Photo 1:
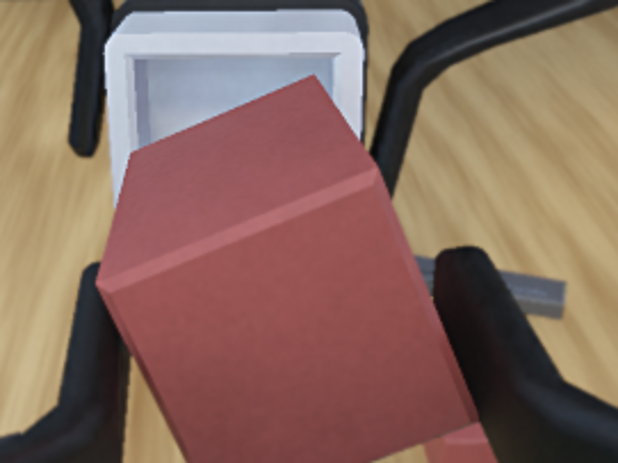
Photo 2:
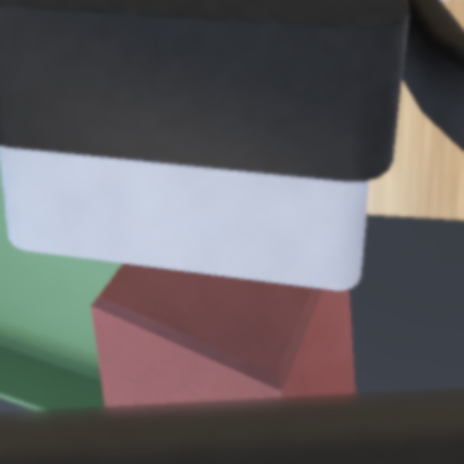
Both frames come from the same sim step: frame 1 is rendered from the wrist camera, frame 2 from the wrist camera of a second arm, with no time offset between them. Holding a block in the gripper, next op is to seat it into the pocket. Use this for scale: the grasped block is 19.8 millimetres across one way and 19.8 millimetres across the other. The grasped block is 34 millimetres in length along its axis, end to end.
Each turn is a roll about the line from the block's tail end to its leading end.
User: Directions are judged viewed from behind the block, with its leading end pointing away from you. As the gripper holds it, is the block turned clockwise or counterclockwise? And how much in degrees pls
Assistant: Counterclockwise, 21°

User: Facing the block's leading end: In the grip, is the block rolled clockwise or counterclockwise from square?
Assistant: Clockwise

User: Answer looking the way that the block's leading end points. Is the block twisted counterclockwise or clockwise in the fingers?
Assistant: Counterclockwise
